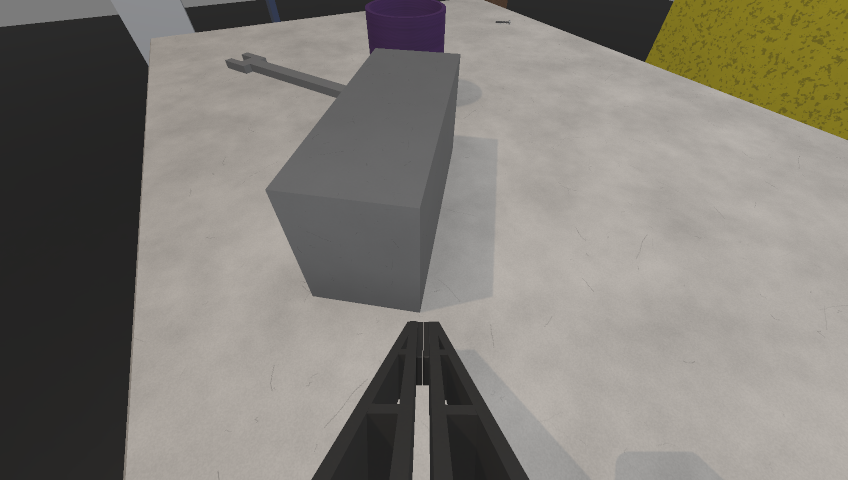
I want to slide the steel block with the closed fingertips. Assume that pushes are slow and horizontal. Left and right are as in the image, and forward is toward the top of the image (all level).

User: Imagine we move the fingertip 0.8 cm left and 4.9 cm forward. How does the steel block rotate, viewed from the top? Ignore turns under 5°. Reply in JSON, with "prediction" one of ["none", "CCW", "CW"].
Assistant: {"prediction": "none"}

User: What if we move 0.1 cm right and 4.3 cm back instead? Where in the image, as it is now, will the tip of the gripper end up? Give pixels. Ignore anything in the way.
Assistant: (425, 457)

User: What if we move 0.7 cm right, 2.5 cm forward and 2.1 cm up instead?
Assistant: (440, 256)
